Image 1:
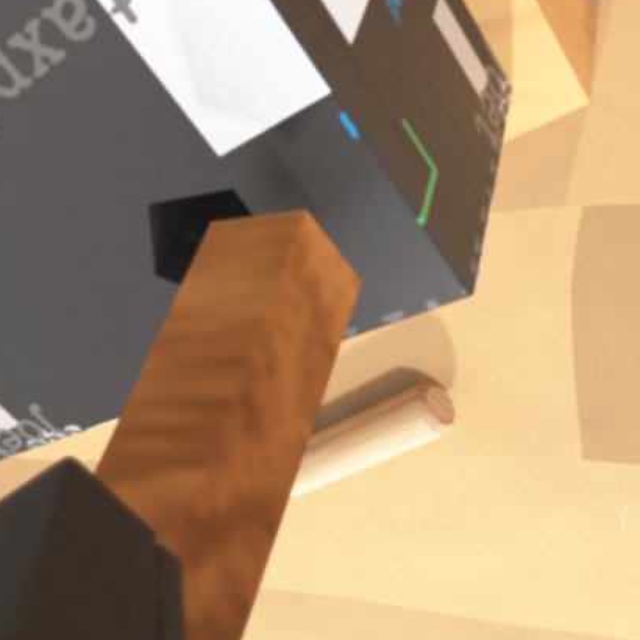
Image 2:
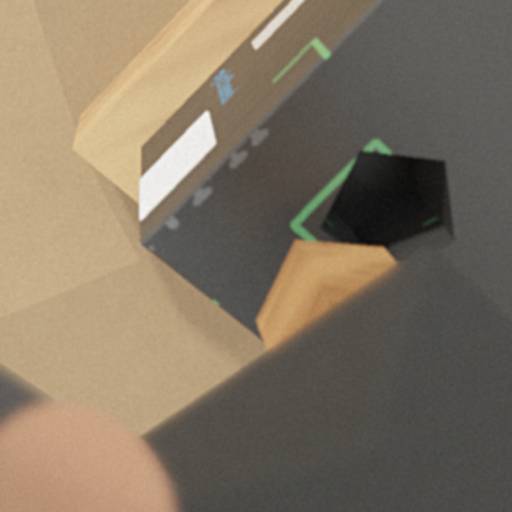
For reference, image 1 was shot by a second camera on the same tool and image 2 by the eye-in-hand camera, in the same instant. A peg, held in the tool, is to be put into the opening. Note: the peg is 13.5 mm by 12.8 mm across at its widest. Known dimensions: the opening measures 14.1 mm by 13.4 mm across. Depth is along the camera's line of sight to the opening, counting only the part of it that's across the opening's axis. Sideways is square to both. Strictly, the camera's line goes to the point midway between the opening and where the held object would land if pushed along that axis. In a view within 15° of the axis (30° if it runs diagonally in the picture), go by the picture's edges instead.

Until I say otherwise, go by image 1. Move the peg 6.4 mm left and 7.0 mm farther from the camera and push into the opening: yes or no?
No. Swing the peg's rear end 4° closer to the camera, pivoting on its tip. Then make that move, and push it straight in.
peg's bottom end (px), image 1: (277, 268)
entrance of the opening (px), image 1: (210, 248)
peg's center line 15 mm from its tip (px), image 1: (224, 401)
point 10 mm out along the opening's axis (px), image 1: (180, 317)
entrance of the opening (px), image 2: (392, 213)
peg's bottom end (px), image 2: (331, 303)
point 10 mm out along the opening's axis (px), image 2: (416, 248)
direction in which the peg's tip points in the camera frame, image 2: [-0.28, -0.29, 0.91]
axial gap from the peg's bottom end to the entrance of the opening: 7.4 mm
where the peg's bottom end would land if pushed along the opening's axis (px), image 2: (319, 273)
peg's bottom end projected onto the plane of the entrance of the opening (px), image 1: (297, 216)

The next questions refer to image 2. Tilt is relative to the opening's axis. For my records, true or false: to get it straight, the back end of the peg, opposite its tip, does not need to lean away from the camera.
False

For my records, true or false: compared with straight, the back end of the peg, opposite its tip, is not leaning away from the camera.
True
